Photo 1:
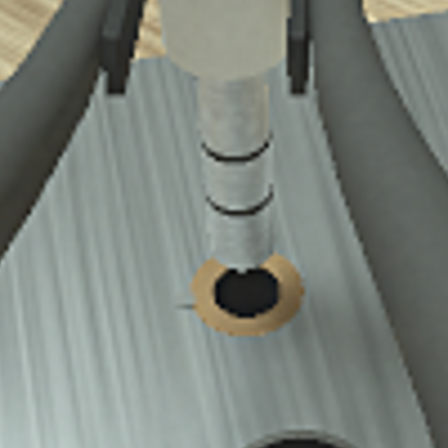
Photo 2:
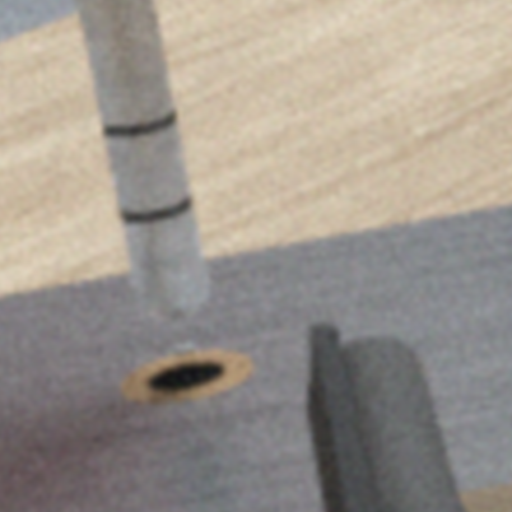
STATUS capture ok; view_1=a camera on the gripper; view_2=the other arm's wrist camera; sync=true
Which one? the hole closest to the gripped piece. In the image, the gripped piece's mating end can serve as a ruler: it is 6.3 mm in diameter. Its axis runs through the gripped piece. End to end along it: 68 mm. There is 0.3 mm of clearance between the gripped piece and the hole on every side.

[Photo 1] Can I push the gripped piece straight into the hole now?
Yes. It's lined up and straight, so slide it straight in.
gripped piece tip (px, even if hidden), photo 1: [243, 251]
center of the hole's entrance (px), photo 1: [246, 291]
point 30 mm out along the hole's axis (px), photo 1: [232, 84]
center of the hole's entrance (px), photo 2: [186, 376]
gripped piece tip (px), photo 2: [176, 309]
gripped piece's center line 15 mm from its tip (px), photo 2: [143, 142]
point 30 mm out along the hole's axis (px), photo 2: [120, 42]
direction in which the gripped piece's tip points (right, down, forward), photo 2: [0.19, 0.92, 0.33]
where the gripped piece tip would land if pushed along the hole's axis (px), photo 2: [189, 376]
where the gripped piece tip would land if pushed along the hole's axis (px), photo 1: [245, 289]
